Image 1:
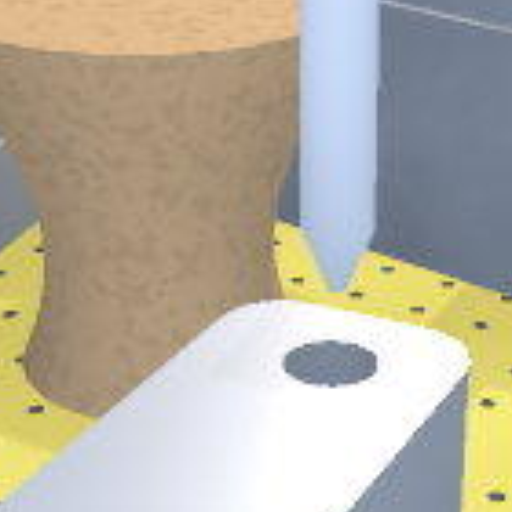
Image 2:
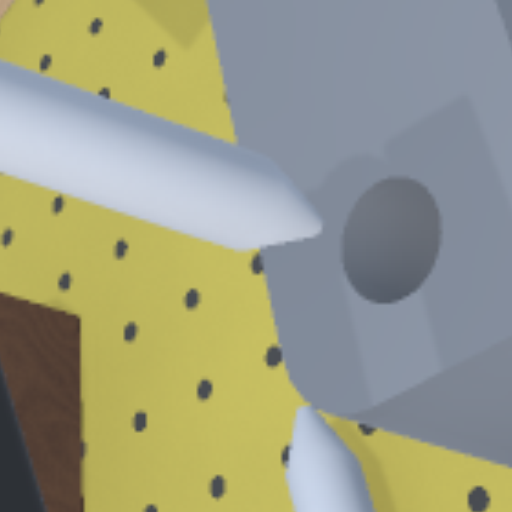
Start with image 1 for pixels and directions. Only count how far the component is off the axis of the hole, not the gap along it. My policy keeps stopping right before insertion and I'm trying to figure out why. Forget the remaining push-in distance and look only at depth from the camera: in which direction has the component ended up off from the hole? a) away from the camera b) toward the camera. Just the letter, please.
a

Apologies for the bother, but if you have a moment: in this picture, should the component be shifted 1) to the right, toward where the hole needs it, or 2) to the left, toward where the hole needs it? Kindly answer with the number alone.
2
